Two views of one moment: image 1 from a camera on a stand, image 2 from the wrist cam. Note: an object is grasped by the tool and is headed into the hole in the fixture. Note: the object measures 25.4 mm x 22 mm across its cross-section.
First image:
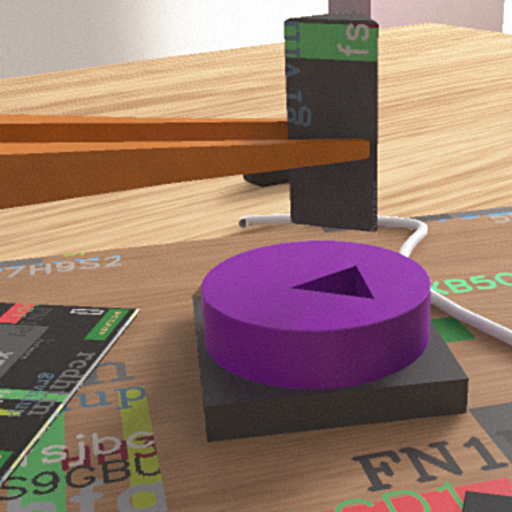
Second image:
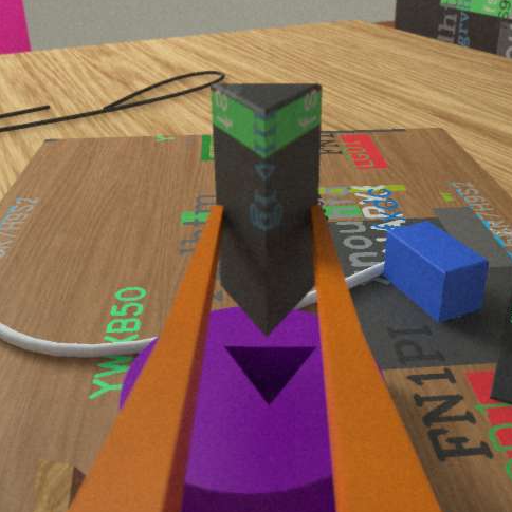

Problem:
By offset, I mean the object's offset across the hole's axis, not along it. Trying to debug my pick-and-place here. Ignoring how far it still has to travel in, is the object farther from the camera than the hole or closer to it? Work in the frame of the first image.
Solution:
Farther

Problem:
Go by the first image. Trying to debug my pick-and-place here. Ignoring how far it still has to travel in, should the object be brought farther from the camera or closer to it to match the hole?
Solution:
Closer

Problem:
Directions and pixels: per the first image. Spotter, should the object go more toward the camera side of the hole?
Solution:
Yes

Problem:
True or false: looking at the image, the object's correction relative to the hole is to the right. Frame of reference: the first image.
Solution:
False
